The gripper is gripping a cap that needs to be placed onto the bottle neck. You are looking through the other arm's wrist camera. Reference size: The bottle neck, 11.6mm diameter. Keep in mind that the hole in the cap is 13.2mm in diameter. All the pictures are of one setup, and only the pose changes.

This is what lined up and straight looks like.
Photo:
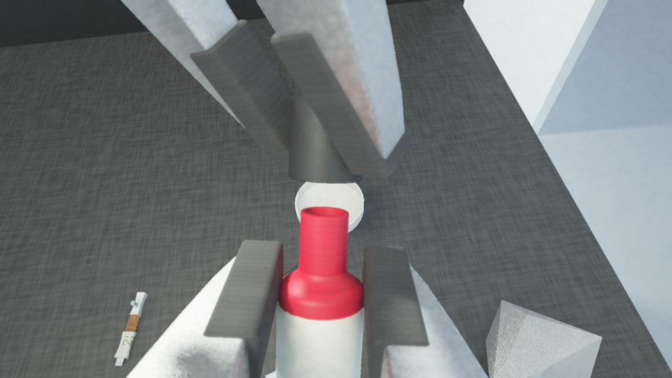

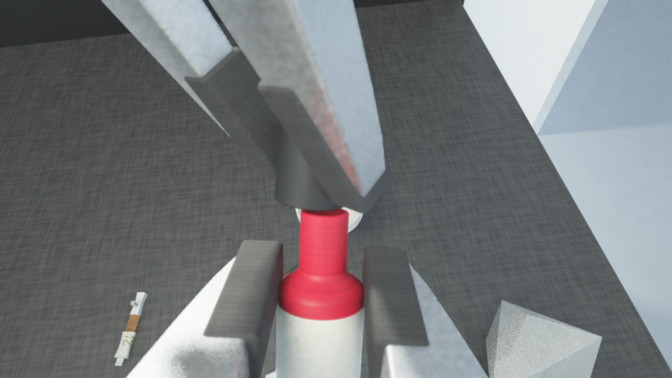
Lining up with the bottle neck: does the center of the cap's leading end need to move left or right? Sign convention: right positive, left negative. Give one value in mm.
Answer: 3.5
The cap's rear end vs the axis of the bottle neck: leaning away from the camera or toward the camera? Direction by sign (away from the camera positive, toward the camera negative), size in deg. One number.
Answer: -4
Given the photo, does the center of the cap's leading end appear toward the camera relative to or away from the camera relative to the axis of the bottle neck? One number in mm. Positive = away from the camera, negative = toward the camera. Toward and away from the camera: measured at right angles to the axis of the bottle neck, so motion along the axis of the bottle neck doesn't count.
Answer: 3.5
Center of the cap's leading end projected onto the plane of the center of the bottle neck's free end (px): (310,207)
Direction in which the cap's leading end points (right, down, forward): [-0.11, 0.97, 0.23]

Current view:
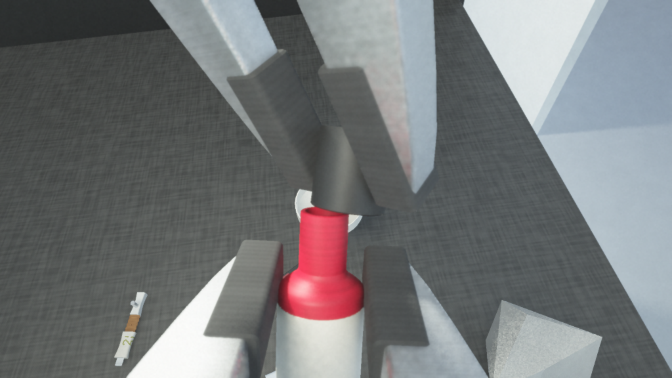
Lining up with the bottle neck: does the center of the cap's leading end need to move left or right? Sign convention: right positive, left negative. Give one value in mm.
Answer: -5.3
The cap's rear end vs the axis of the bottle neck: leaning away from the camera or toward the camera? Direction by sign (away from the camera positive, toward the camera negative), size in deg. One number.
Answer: 3
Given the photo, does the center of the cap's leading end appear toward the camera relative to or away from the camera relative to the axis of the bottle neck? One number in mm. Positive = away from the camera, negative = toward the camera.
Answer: -0.2
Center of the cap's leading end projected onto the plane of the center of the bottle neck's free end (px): (347,212)
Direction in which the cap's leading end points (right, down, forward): [-0.13, 0.99, 0.11]

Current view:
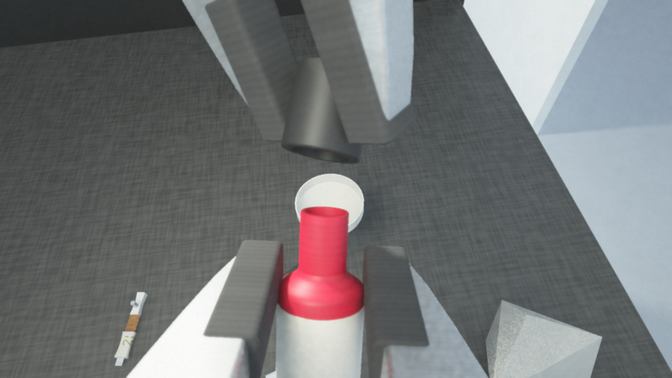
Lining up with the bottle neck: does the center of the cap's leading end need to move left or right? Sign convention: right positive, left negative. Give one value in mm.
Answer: 1.6
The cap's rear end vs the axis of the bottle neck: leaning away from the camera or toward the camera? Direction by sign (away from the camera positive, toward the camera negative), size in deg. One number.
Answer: 13
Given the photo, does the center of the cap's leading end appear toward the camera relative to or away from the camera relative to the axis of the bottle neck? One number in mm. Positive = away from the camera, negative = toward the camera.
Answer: -4.6
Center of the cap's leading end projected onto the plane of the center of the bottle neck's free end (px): (317,215)
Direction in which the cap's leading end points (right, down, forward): [-0.20, 0.98, -0.06]

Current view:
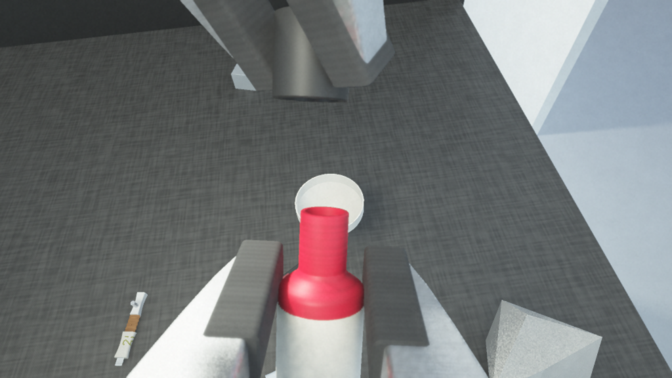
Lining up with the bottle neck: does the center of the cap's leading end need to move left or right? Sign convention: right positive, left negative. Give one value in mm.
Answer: 4.3
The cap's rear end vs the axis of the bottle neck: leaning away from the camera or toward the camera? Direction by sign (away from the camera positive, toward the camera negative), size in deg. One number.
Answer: 0
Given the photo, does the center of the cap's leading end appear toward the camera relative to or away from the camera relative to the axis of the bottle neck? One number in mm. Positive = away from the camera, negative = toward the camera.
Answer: 2.6
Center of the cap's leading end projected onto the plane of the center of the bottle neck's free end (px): (306,208)
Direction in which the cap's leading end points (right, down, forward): [-0.04, 0.99, 0.16]

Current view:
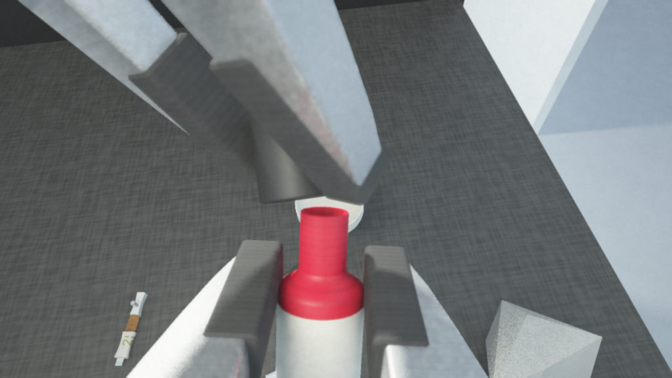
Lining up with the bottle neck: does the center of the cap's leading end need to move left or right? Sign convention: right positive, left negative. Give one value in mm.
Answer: 5.0
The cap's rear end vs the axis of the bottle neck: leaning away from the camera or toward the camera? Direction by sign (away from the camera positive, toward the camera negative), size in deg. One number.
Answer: 12
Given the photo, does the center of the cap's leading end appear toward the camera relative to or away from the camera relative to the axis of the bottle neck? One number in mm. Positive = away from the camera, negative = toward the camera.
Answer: -10.8
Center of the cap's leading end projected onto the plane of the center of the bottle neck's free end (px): (301,221)
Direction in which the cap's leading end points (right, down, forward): [0.13, 0.99, -0.03]
